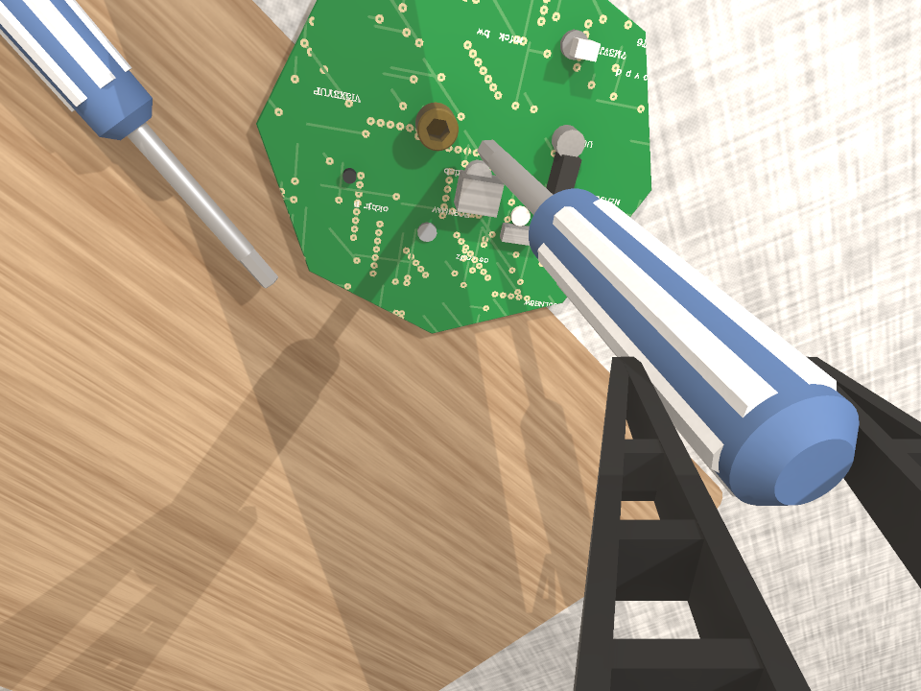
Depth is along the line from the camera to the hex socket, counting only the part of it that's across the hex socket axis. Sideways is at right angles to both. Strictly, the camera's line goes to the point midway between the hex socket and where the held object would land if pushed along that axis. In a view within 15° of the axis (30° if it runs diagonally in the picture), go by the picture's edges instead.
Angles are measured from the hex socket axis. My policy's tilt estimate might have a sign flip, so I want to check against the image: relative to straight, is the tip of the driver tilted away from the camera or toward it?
The tip is tilted toward the camera.

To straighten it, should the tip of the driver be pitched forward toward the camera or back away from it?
The tip should be pitched back away from the camera.

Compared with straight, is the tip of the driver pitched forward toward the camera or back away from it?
The tip is pitched forward toward the camera.

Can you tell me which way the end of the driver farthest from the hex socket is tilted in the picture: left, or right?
Right

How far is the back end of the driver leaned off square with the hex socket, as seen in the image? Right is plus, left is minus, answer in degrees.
6°

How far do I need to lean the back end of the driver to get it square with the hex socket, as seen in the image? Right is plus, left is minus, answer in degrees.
-6°

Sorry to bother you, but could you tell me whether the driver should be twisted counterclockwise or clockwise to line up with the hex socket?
Clockwise

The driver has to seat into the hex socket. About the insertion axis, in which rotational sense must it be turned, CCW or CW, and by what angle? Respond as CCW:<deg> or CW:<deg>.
CW:11

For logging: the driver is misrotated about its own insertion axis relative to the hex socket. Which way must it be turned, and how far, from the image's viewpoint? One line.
clockwise 11 degrees

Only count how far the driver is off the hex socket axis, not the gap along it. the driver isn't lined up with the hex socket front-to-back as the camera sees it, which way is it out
back, away from the camera

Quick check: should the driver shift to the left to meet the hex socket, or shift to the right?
It should shift to the left.

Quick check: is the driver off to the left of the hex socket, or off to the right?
It's off to the right.

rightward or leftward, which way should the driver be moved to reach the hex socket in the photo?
leftward
